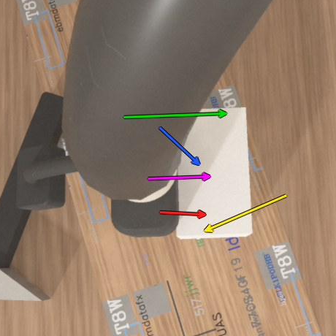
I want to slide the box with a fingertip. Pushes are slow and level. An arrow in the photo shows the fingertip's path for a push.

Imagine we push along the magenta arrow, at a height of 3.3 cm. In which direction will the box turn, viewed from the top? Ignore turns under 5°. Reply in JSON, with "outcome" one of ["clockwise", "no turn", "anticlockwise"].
{"outcome": "no turn"}
